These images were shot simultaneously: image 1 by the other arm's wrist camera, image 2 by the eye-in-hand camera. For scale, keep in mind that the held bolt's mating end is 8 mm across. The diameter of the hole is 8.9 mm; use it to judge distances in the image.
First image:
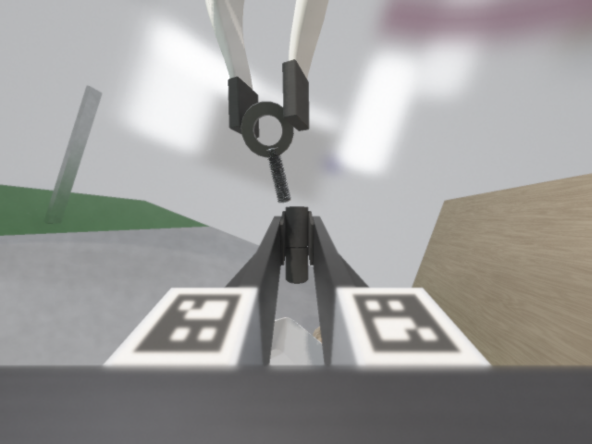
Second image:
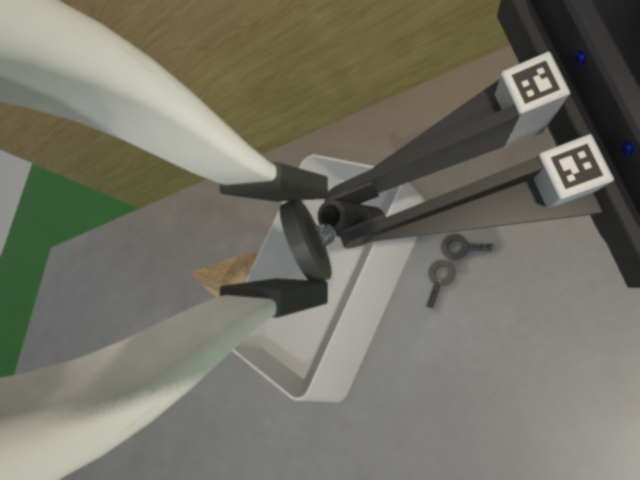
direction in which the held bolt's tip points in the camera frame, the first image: [0.20, 0.92, 0.33]
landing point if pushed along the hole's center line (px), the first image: [284, 207]
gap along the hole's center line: 0.003 m
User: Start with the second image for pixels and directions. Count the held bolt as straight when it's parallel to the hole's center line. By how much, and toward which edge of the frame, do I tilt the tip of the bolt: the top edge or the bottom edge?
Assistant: 2° toward the bottom edge
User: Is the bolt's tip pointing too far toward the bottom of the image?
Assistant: No
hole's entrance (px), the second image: [330, 215]
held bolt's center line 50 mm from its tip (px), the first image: [261, 103]
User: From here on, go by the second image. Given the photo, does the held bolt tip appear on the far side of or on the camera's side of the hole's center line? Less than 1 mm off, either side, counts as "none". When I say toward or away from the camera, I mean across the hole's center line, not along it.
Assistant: none
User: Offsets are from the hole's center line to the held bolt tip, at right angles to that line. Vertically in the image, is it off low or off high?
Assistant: Low
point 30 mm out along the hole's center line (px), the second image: [283, 211]
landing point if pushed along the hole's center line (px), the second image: [330, 234]
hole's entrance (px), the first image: [296, 206]
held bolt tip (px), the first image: [284, 200]
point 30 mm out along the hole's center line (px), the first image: [296, 152]
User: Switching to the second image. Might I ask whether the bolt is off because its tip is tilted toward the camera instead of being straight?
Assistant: No
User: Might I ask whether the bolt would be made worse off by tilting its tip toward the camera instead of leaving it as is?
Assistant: No
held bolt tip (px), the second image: [325, 234]
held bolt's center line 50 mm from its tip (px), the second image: [297, 244]
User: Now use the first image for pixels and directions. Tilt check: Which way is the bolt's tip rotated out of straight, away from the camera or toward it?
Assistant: The tip is rotated 20° away from the camera.
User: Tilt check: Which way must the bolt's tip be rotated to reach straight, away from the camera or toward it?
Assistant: The tip must be rotated 20° toward the camera.
